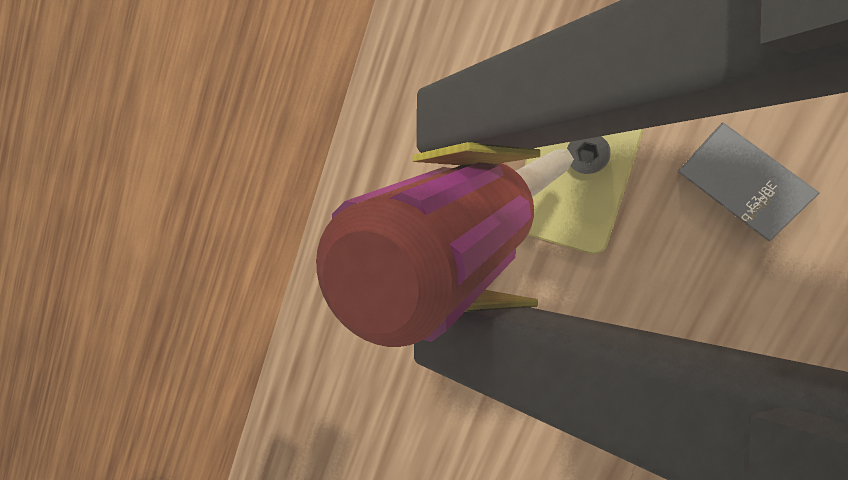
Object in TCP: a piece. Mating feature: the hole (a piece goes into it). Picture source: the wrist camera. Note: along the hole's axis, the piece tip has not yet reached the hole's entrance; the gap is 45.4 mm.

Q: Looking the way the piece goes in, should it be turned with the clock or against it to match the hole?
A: With it
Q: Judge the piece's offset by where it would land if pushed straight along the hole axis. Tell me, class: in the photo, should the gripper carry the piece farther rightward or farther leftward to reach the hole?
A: It should carry it farther rightward.
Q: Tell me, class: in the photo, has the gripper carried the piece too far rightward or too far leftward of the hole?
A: It has carried it too far leftward.
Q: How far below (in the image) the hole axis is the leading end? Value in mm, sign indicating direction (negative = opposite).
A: 3
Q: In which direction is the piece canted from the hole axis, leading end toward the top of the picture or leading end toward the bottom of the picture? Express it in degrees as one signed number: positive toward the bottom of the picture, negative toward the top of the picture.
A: -7.0
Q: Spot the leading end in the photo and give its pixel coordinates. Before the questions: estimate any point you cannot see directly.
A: [562, 159]
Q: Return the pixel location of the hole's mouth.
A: [587, 153]
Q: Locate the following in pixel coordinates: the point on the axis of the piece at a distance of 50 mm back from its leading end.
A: [525, 183]
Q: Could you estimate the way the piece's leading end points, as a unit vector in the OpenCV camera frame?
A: [0.39, -0.24, 0.89]
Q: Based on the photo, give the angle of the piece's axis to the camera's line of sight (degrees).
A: 11.8°
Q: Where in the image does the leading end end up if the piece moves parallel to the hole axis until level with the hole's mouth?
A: [579, 160]
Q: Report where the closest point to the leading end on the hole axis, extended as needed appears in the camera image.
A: [571, 150]
